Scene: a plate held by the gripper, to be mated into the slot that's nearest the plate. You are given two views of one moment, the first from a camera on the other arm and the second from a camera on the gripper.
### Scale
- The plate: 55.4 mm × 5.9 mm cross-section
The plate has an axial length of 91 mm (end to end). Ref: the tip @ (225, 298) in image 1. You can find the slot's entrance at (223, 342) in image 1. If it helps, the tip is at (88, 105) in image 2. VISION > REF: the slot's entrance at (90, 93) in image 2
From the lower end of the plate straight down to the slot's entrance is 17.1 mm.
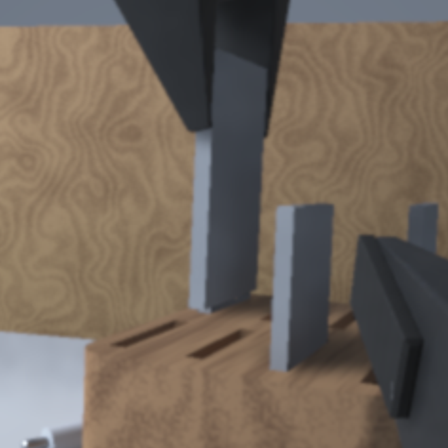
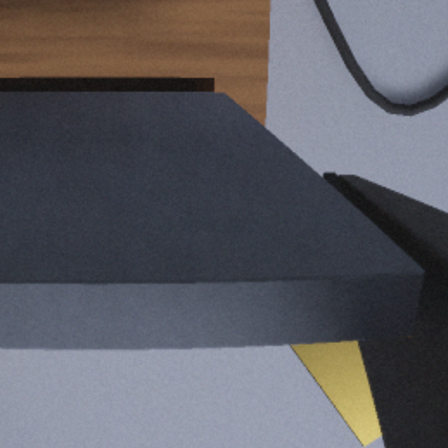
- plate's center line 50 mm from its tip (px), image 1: (231, 168)

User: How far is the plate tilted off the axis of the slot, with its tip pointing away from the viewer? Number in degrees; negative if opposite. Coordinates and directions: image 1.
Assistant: 0

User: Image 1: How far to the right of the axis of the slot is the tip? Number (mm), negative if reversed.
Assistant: 0.2

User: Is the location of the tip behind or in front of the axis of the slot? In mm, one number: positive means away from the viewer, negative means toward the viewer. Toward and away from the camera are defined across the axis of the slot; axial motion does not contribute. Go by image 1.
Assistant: 0.0
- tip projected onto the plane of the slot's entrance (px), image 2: (90, 92)
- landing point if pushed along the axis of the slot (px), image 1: (224, 342)
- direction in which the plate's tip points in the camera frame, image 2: [0.00, -0.25, 0.97]
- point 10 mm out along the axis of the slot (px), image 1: (224, 316)
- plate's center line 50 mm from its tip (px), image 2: (83, 170)
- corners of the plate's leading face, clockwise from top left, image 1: (188, 308), (243, 288), (256, 290), (204, 310)
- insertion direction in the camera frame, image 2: [0.00, -0.26, 0.97]
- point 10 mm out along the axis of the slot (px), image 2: (89, 100)

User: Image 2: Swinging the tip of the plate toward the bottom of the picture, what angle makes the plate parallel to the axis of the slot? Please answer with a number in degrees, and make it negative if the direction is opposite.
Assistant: 0
